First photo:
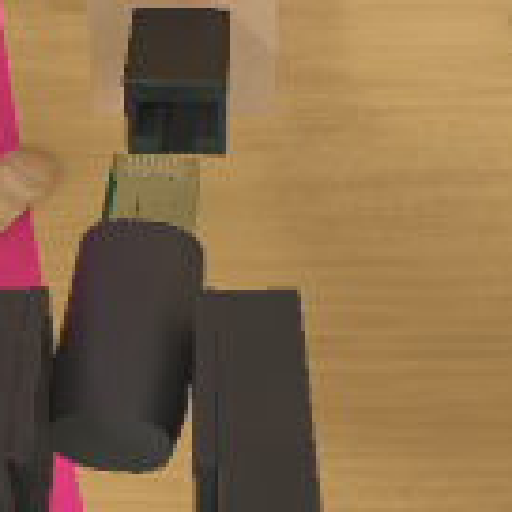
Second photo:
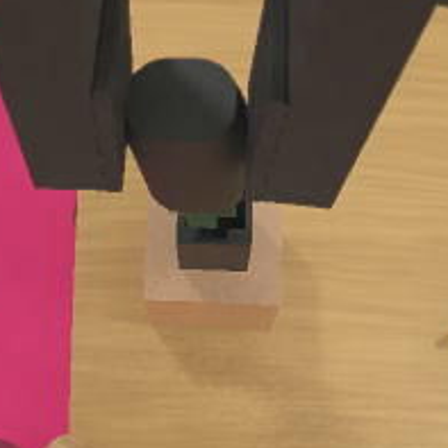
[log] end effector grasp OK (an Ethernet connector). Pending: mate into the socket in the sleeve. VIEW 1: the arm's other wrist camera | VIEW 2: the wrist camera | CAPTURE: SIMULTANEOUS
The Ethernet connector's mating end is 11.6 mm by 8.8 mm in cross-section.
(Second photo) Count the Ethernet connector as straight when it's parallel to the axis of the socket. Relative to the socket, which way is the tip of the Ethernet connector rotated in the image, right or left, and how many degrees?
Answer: Right, 3 degrees
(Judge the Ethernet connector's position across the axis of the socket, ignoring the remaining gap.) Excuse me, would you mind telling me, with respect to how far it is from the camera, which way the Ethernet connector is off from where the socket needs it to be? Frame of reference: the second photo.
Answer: Too near the camera
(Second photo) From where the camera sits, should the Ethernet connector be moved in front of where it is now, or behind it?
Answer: behind
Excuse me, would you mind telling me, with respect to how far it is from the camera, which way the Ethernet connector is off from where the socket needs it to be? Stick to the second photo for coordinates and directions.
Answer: Too near the camera
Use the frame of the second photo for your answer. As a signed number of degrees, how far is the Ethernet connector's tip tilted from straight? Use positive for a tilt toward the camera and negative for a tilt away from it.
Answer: -4°
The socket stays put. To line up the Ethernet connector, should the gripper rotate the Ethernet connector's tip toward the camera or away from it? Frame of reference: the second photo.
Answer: Rotate the tip 4° toward the camera.
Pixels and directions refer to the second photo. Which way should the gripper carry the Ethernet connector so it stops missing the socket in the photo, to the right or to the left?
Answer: It should carry it to the right.
